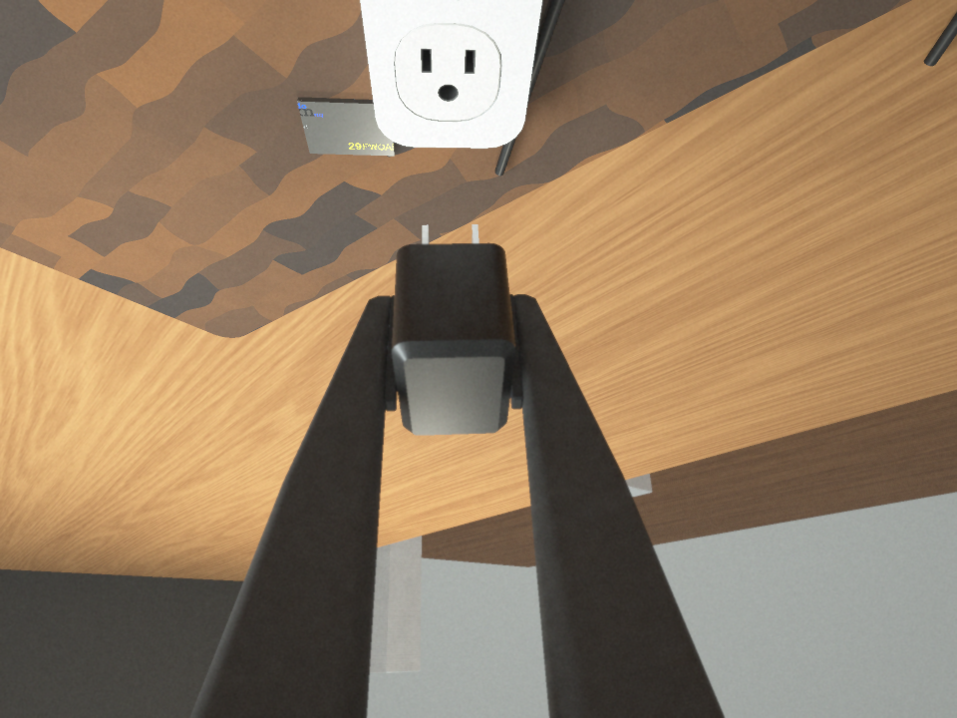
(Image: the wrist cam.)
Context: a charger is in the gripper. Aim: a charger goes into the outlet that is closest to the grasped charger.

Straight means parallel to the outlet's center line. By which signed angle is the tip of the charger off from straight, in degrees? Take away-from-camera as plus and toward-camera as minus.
+10.8°
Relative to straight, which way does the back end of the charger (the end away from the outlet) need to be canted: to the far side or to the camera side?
Far side
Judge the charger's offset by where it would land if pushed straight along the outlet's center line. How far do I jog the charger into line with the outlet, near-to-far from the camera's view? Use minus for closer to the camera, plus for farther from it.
-6.3 mm
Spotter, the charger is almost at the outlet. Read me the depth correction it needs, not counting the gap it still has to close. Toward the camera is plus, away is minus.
+6.3 mm
